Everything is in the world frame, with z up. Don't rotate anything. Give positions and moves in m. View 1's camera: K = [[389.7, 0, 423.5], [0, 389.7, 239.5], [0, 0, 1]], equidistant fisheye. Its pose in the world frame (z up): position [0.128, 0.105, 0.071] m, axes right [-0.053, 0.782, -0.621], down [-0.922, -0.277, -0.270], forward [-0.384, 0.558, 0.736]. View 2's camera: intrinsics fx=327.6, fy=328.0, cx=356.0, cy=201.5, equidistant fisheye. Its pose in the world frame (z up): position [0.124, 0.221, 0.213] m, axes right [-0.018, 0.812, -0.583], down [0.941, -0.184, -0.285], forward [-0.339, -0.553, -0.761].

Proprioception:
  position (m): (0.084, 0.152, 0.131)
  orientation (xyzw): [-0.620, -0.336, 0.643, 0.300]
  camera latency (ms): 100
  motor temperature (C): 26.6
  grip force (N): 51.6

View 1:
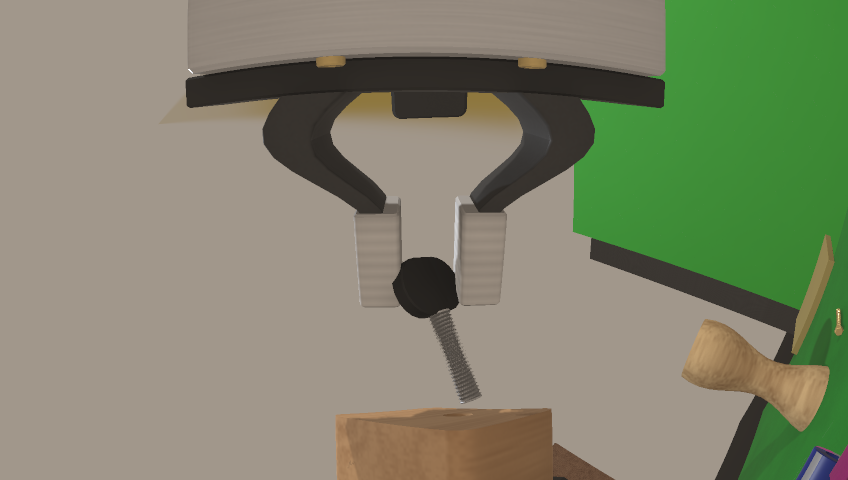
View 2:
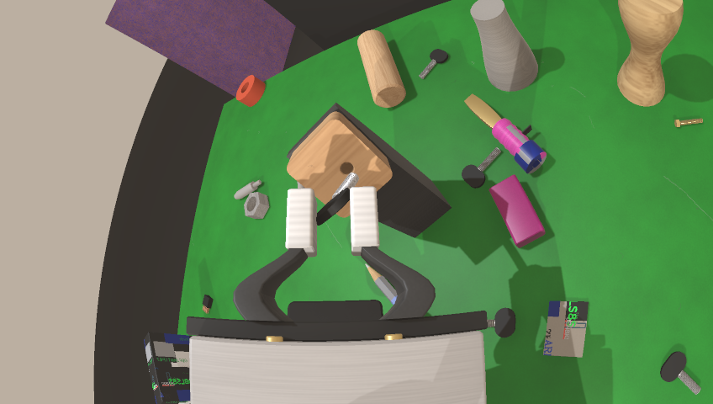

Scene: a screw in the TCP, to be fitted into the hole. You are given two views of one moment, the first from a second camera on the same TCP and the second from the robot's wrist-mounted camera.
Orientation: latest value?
[-0.620, -0.336, 0.643, 0.300]
